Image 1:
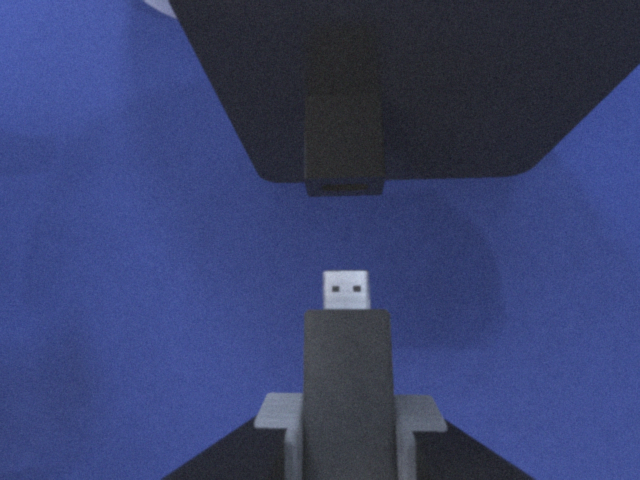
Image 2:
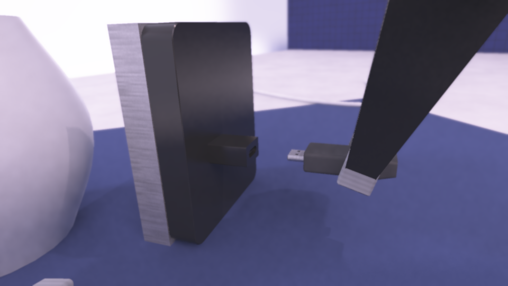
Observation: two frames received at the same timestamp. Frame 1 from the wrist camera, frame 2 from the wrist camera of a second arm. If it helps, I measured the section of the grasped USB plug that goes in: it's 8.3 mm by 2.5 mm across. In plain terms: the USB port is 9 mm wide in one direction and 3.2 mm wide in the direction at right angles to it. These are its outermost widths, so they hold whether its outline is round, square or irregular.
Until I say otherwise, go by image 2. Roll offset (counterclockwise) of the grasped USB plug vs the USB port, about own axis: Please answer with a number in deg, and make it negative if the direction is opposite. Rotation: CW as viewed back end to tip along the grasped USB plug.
0

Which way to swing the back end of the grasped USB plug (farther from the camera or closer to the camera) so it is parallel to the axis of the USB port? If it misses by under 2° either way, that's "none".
none
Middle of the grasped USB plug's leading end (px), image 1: [346, 271]
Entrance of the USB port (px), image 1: [344, 187]
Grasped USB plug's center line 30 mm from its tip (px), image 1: [349, 462]
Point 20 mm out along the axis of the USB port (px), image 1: [346, 293]
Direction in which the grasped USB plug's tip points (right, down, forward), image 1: [0.00, -0.96, 0.29]
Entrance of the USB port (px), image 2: [252, 151]
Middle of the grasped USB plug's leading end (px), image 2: [289, 154]
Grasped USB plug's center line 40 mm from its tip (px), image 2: [395, 164]
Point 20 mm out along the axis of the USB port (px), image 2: [299, 155]
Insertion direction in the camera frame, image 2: [-0.94, -0.08, 0.32]
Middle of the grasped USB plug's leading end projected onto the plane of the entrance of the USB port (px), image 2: [252, 151]
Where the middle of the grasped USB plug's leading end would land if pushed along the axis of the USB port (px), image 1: [344, 187]
